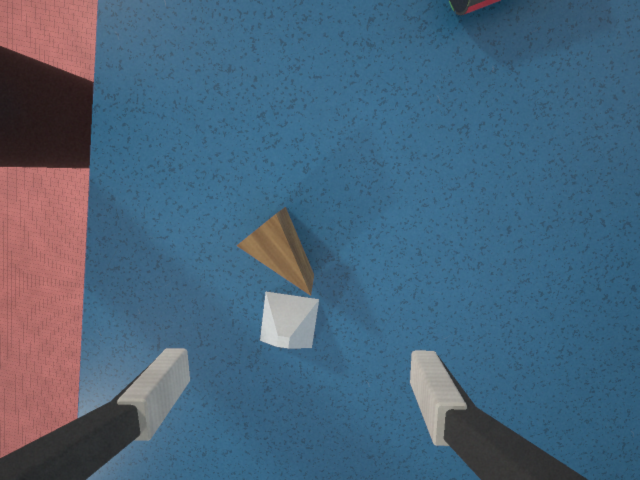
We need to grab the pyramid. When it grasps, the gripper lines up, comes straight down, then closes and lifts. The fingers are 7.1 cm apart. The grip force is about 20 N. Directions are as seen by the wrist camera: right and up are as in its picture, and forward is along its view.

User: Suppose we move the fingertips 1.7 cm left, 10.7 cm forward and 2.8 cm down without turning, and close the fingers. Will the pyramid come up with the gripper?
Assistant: No

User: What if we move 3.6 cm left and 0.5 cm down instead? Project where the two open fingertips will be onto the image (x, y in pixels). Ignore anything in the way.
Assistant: (77, 379) and (296, 382)

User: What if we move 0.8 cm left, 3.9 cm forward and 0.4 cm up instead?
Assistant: (205, 322) and (366, 324)

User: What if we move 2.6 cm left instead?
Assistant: (107, 365) and (327, 367)

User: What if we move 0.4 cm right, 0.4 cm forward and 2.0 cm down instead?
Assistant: (207, 420) and (420, 423)

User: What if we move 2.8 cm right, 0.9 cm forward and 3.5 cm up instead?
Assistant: (279, 256) and (484, 256)

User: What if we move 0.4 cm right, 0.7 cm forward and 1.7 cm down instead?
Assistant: (208, 406) and (415, 409)

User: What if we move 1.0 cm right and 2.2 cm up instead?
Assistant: (220, 295) and (442, 296)
